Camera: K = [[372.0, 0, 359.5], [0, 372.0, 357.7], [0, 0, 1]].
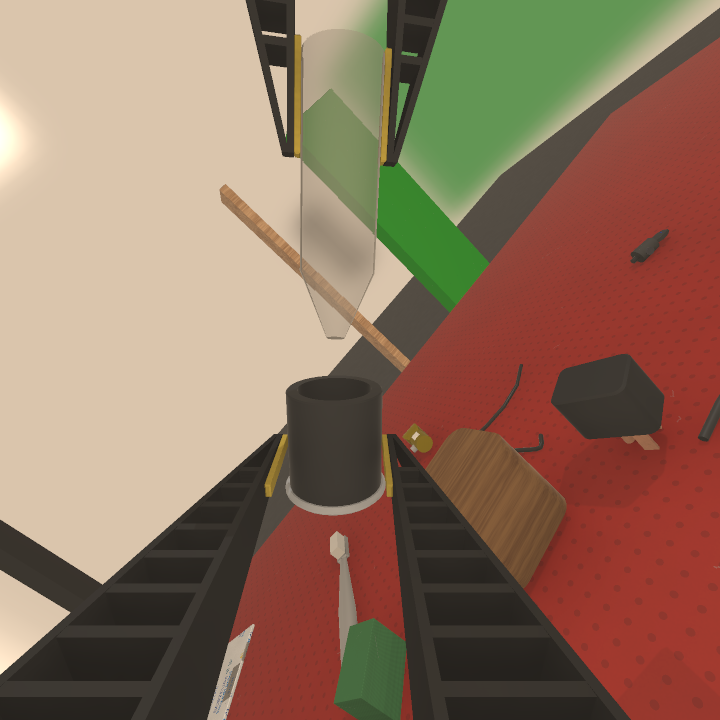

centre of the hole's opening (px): (334, 388)
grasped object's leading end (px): (335, 338)
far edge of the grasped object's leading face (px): (335, 336)
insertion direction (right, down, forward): [0.00, 0.97, 0.23]
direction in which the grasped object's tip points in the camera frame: [-0.04, 0.98, 0.21]
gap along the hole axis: 18.4 mm
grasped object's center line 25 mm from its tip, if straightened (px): (334, 248)
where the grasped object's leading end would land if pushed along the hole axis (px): (336, 398)
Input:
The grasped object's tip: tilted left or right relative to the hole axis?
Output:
left
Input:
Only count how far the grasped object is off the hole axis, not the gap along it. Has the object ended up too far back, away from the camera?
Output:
No
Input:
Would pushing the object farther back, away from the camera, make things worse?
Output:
No
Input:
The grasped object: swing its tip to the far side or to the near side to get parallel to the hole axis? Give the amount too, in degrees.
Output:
0°
